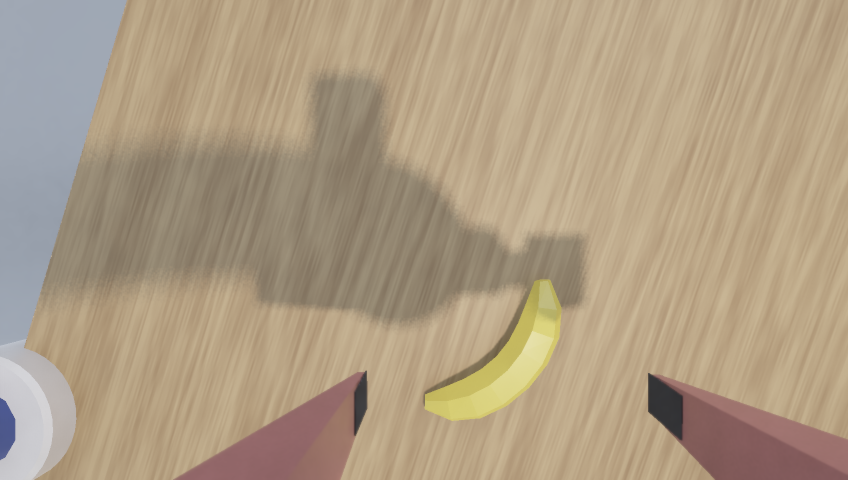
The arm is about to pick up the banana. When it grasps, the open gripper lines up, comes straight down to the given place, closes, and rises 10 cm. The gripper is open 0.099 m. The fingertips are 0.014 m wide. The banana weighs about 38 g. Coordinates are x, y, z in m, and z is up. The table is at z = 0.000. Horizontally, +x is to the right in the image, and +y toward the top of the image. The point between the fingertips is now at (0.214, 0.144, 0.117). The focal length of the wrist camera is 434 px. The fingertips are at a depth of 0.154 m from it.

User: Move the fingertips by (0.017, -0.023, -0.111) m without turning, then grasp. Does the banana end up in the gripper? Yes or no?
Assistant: Yes

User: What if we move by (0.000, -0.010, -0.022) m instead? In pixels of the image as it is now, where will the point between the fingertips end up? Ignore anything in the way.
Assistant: (497, 395)

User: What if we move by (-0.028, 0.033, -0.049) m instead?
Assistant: (430, 282)

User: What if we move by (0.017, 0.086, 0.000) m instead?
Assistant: (554, 148)

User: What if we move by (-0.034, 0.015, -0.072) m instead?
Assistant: (419, 310)
